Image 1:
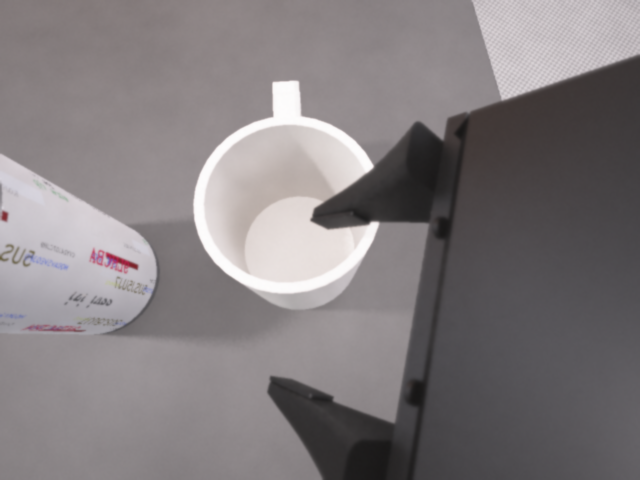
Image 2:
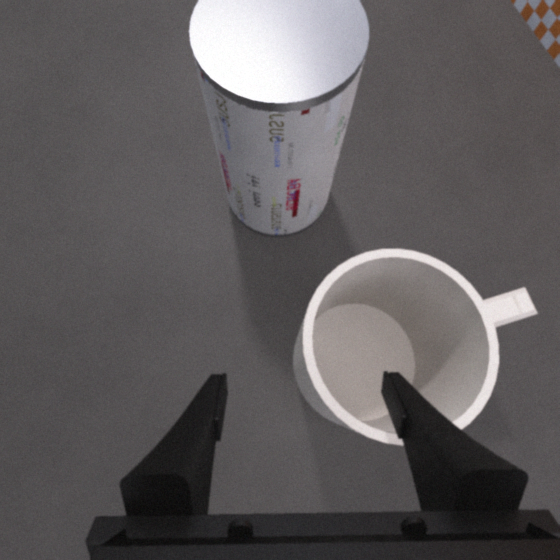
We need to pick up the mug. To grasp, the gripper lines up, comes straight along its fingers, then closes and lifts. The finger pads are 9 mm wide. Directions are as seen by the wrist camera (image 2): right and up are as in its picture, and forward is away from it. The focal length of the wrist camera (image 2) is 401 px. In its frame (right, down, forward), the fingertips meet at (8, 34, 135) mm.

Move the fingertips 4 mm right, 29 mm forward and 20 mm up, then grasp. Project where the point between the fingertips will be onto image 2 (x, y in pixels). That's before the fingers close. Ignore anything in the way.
(309, 316)

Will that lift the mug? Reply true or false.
true
